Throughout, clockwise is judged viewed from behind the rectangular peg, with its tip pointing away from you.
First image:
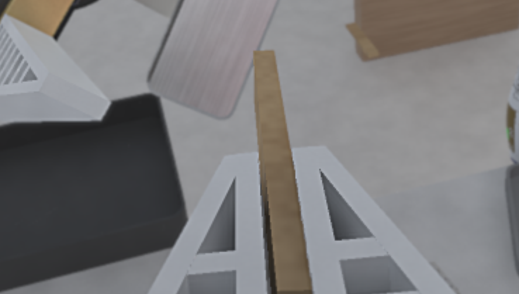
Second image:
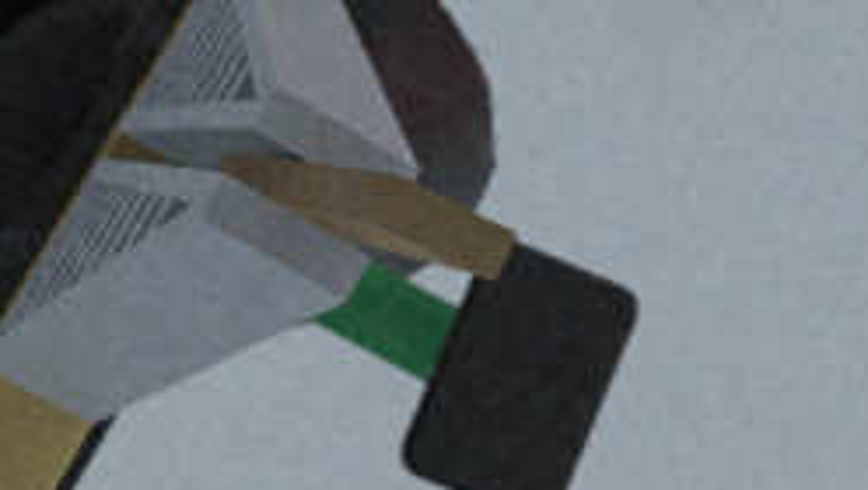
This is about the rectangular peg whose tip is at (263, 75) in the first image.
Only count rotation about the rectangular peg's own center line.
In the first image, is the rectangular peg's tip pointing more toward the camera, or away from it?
away
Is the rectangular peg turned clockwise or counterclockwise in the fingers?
clockwise
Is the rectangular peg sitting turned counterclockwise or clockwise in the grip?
clockwise
